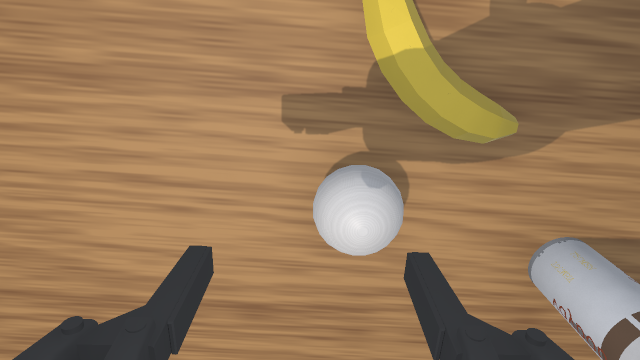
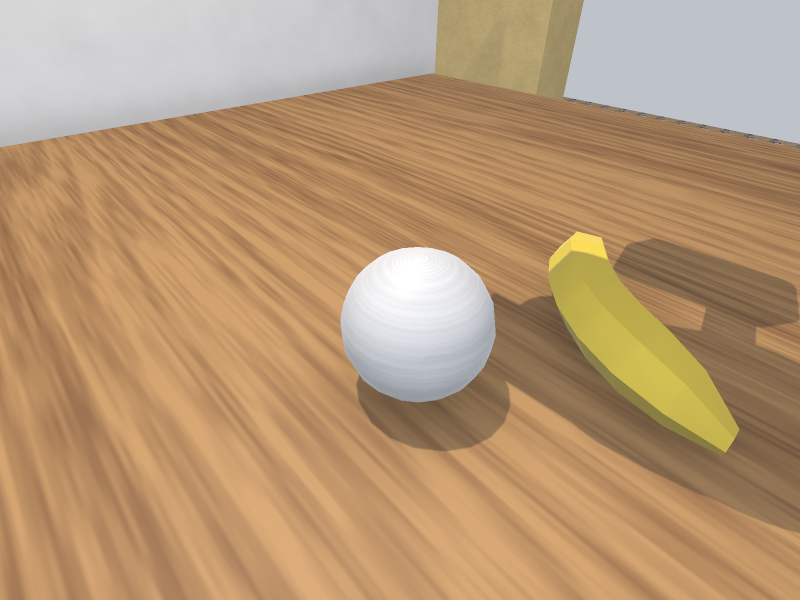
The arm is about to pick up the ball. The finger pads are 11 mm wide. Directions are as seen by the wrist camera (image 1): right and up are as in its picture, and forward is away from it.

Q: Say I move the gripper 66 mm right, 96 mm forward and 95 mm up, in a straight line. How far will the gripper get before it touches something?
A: All the way

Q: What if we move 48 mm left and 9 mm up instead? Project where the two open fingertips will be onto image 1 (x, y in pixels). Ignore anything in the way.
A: (76, 233) and (270, 239)

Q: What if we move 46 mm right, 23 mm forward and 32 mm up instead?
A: (339, 171) and (501, 176)

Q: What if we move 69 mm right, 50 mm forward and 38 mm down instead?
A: (384, 313) and (520, 317)

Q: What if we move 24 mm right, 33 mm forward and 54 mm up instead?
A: (289, 121) and (442, 127)
